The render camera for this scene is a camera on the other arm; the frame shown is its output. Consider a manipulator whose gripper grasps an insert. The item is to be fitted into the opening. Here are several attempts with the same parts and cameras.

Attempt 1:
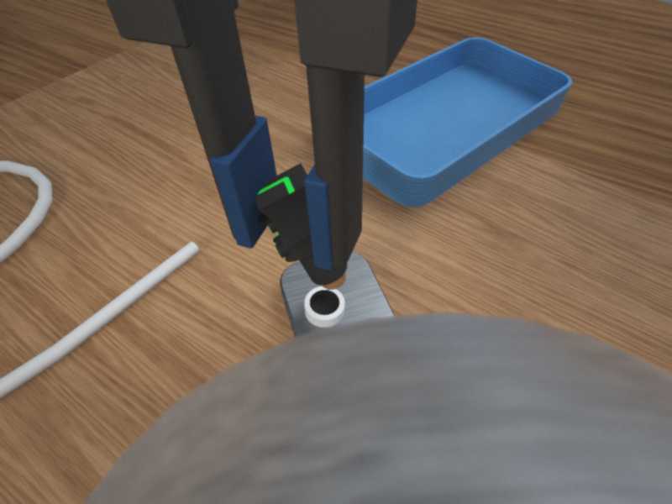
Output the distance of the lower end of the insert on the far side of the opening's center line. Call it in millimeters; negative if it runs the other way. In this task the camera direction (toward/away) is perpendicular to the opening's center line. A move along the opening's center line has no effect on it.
0.6

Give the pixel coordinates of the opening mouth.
(324, 302)

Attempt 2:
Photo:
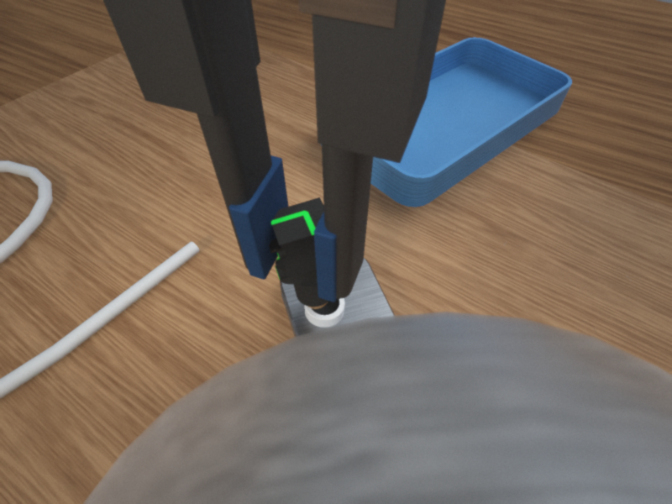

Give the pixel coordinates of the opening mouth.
(324, 302)

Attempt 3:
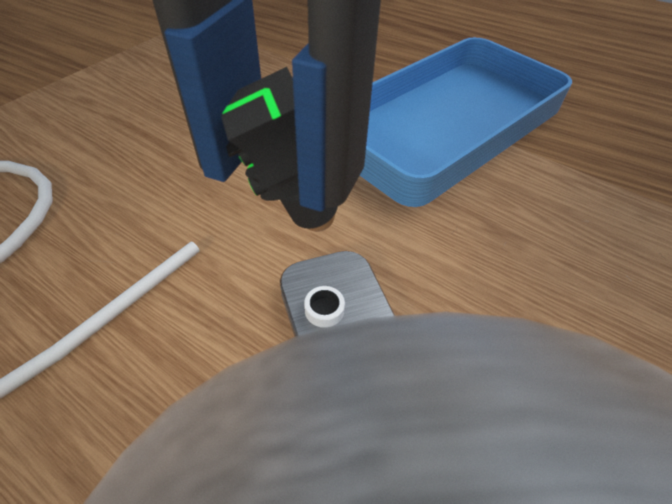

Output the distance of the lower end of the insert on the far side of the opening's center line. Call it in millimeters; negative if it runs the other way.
-2.3

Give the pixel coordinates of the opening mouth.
(324, 302)

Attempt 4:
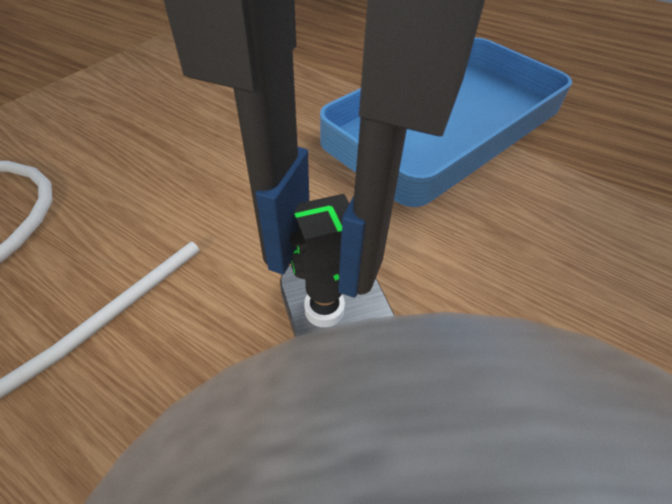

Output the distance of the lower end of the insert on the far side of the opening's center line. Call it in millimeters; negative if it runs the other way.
0.0

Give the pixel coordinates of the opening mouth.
(324, 302)

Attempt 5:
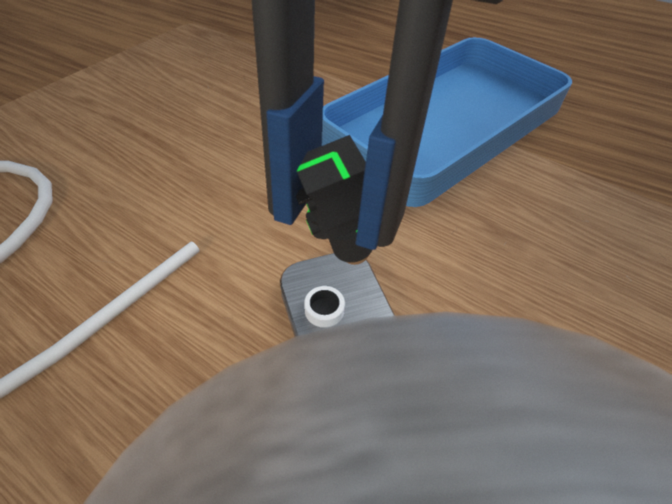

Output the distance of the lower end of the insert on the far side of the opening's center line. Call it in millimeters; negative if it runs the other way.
4.4

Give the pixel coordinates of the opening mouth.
(324, 302)

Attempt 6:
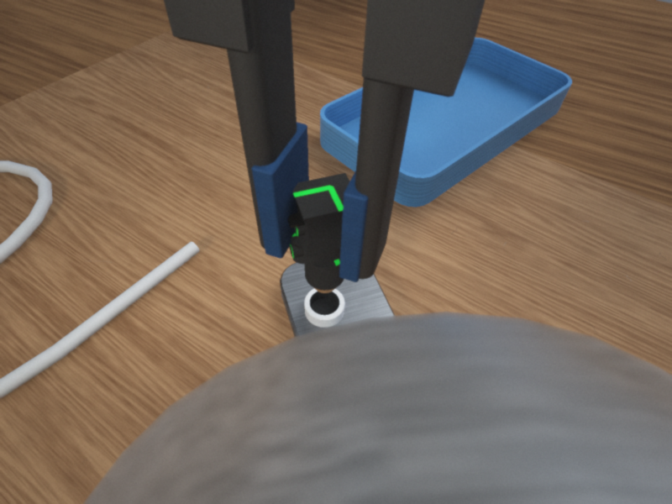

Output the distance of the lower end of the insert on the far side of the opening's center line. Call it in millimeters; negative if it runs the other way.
0.1

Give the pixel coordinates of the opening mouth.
(324, 302)

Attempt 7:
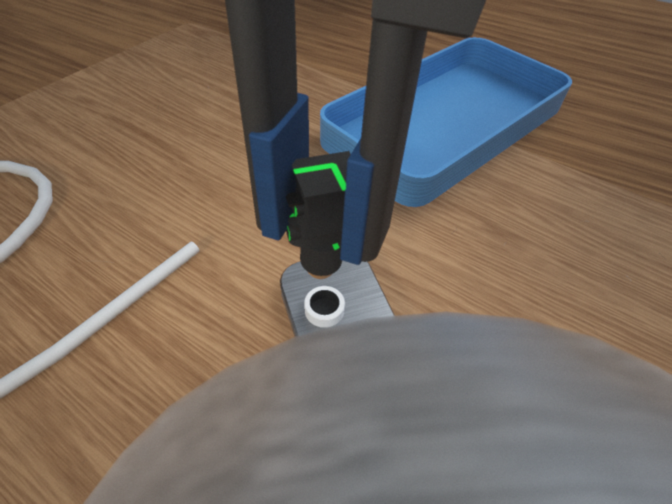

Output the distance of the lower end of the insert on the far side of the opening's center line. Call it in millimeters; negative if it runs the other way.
-0.4

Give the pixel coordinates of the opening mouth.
(324, 302)

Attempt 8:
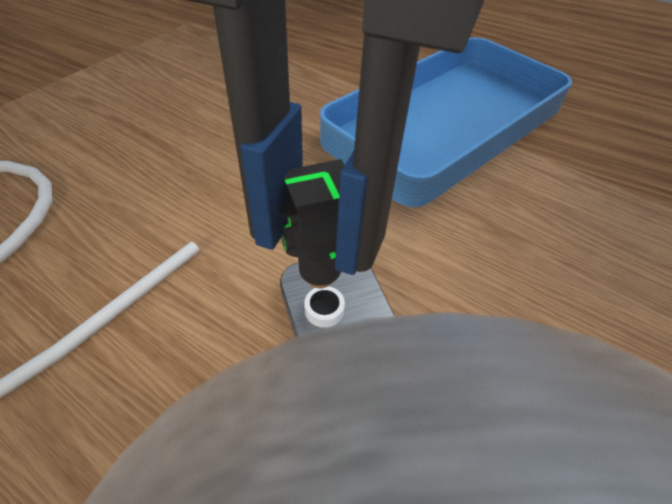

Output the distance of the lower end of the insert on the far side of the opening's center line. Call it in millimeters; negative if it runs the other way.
-4.2

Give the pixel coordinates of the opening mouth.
(324, 302)
